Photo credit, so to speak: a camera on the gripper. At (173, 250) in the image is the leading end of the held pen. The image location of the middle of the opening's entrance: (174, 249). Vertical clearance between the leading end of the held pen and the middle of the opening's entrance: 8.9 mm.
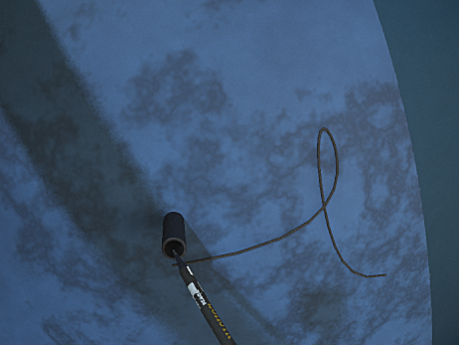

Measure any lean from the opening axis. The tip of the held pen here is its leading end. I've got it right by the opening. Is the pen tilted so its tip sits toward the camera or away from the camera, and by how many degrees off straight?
Tip toward the camera, 22°

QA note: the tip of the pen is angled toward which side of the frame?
Left

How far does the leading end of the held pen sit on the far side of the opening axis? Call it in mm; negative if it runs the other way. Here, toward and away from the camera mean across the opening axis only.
-4.0
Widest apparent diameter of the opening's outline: 20 px
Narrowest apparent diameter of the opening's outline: 18 px
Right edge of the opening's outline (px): (184, 249)
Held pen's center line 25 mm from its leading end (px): (189, 278)
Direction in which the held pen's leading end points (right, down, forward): [-0.55, -0.63, 0.55]
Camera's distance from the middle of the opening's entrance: 22.8 cm
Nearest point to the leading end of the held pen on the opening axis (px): (174, 255)
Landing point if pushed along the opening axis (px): (173, 243)
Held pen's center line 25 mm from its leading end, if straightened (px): (173, 270)
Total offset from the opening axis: 4.1 mm
